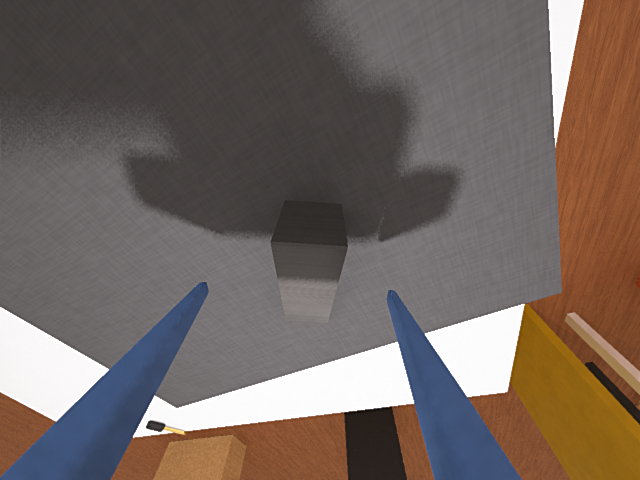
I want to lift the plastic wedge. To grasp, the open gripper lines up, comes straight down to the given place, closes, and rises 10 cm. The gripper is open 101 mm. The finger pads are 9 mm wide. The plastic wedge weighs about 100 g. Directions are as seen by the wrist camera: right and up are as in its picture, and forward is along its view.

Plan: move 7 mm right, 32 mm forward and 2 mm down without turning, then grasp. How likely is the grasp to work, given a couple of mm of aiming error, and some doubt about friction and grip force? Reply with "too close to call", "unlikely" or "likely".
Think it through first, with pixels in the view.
Open fingertips: (239, 280) and (385, 286)
Their height above the table: 21 mm
Way in: clear.
The fingers overlap it by 10 mm from their tips.
Width at the pads: 36 mm
Once gripped, the pads press on it head-on.
Weight: about 100 g
Center of mass: (309, 266), 12 mm horizontally from the middle of where it's gripped
The pads can hold that.
Answer: likely
